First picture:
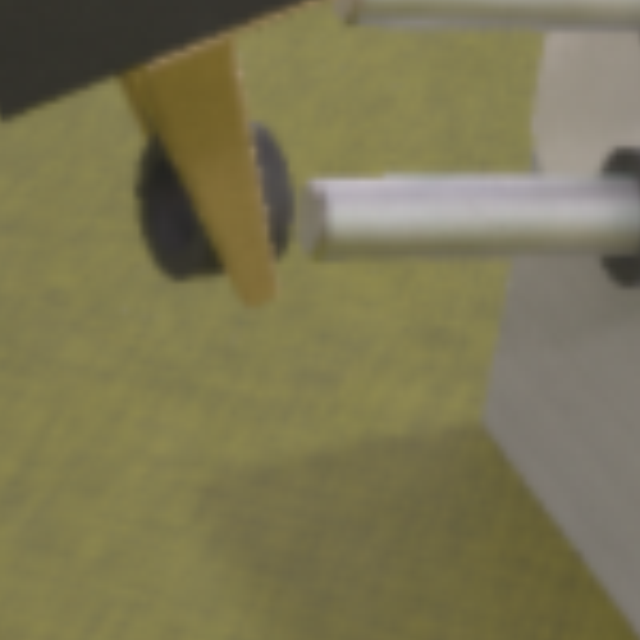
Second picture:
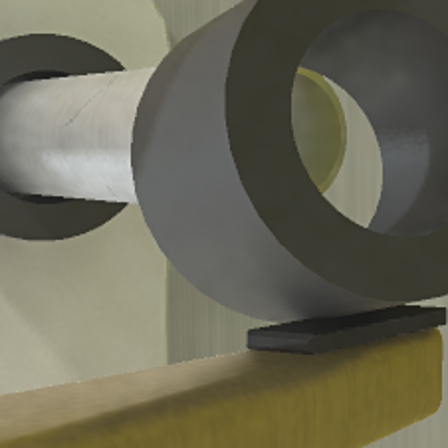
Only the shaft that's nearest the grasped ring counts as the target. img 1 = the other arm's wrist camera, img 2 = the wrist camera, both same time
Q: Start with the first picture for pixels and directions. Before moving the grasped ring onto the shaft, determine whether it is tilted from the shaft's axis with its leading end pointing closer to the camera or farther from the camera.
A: Farther
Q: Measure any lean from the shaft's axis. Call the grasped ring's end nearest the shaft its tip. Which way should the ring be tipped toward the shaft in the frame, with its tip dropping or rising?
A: dropping
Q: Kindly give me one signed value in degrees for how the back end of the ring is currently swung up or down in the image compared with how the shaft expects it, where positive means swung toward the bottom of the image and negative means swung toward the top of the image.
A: +5°
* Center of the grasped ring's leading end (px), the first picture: (256, 195)
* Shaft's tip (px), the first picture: (307, 219)
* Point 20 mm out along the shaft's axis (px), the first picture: (171, 222)
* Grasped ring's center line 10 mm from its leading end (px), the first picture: (193, 202)
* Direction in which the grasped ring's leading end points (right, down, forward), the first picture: [0.88, -0.18, 0.44]
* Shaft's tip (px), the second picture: (282, 135)
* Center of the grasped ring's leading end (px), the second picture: (291, 164)
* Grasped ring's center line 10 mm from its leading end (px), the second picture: (369, 133)
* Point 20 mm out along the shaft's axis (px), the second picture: (437, 134)
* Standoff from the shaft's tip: 7.4 mm
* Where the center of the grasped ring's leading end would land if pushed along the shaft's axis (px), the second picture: (241, 162)
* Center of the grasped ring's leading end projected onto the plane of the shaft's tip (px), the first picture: (306, 194)
